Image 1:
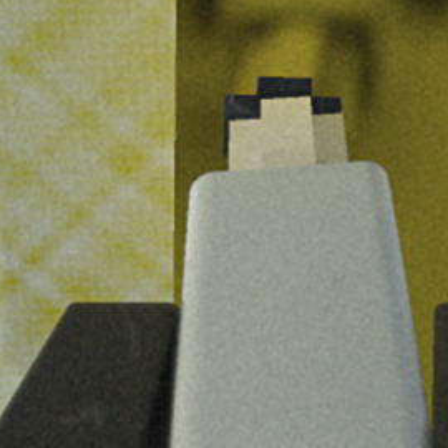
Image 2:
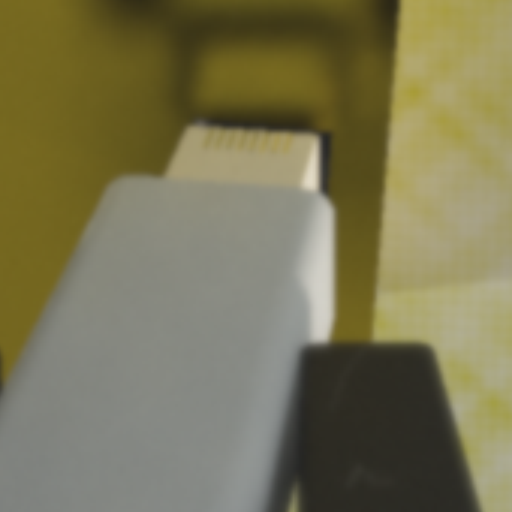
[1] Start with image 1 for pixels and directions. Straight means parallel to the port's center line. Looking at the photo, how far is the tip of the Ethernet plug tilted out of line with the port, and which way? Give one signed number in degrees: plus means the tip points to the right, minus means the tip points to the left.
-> -4°
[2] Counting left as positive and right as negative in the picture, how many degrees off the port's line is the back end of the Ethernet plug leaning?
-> -4°
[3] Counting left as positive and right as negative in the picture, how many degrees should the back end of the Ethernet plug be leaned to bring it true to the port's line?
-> 4°
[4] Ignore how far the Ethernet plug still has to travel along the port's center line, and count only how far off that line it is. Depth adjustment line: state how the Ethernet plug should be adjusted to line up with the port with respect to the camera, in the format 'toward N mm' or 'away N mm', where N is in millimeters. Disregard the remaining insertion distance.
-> toward 1 mm
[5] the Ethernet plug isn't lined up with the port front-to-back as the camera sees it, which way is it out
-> back, away from the camera
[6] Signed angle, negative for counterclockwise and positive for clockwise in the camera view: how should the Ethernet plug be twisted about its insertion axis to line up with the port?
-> 4°
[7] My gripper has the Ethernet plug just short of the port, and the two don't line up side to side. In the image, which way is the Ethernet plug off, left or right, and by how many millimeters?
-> Right, 1 mm
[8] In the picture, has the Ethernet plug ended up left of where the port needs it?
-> No
